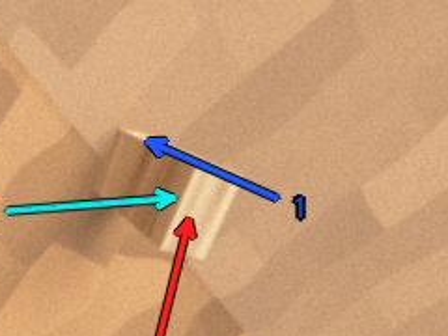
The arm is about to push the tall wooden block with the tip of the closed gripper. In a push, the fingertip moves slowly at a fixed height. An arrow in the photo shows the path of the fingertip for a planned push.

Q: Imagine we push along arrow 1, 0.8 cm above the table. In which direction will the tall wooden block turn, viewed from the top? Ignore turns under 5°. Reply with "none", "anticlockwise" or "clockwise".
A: anticlockwise
